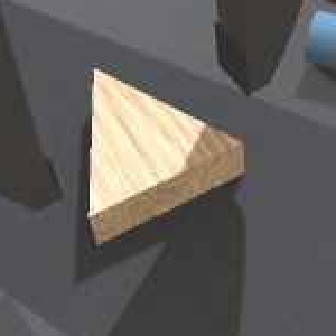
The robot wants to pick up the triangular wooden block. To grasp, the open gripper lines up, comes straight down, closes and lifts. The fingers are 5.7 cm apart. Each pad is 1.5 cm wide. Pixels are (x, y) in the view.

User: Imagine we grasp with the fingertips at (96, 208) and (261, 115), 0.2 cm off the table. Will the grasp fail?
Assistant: Yes.
